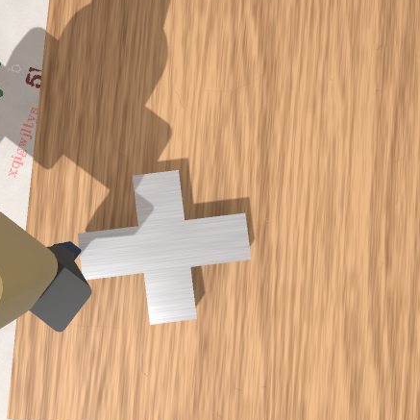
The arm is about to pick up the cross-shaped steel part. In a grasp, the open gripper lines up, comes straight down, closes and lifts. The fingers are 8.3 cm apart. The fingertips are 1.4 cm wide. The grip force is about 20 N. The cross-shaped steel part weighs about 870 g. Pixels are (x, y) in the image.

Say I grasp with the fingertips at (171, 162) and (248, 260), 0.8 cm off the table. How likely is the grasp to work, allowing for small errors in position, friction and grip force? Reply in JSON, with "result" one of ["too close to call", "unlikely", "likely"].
{"result": "unlikely"}
